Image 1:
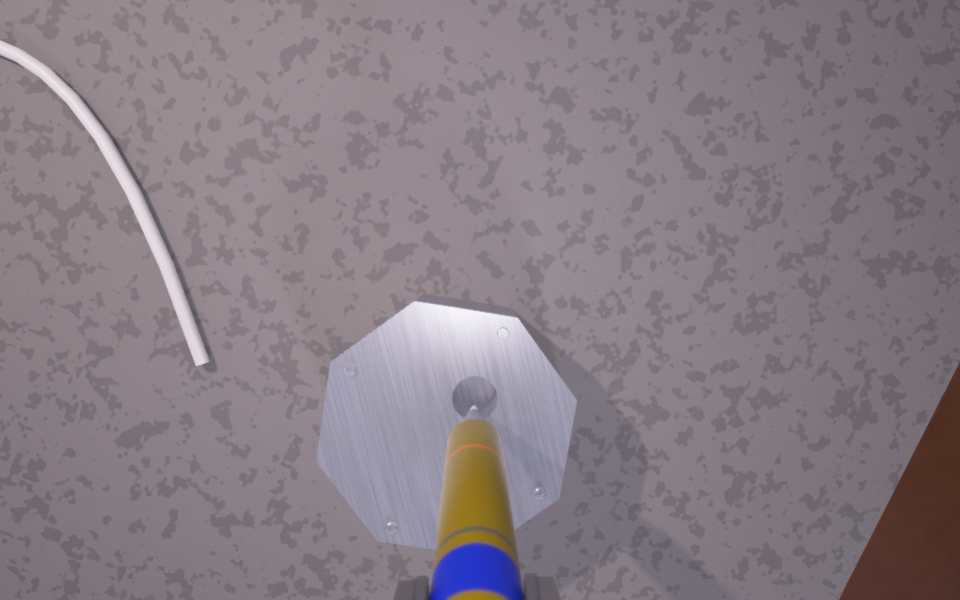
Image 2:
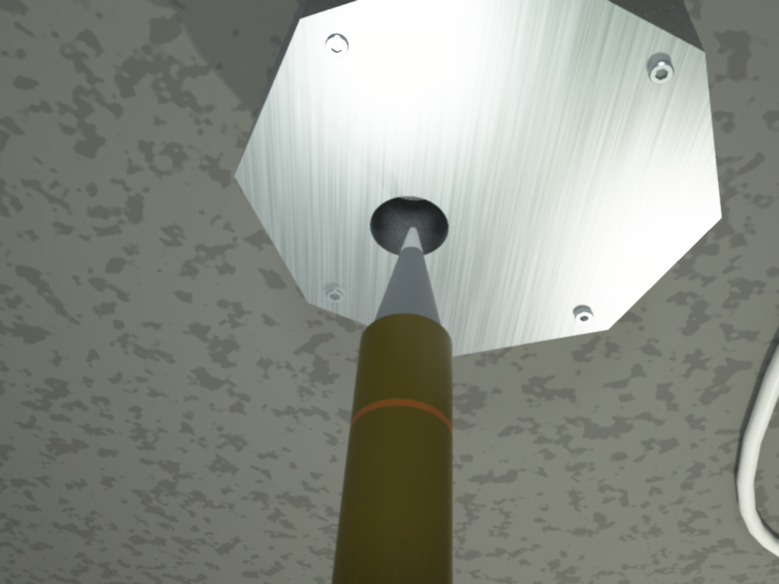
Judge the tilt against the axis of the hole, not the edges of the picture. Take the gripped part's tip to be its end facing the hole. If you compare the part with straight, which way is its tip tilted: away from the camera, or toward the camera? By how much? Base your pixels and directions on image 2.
Away from the camera, 2.6 degrees
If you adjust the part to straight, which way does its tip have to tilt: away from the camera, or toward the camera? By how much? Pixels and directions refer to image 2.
Toward the camera, 2.6 degrees
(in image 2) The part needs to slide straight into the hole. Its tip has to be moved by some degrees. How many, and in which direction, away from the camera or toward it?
2.6 degrees, toward the camera.
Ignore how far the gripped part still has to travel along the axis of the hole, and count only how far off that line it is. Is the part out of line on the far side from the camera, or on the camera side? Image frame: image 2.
On the camera side, 2.3 mm.
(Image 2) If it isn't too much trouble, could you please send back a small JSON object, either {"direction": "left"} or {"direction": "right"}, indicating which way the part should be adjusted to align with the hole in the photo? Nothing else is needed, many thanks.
{"direction": "left"}
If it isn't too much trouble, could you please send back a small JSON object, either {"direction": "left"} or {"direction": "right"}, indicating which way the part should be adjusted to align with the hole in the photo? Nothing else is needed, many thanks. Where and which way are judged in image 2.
{"direction": "left"}
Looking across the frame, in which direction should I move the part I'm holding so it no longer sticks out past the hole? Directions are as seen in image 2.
To the left.
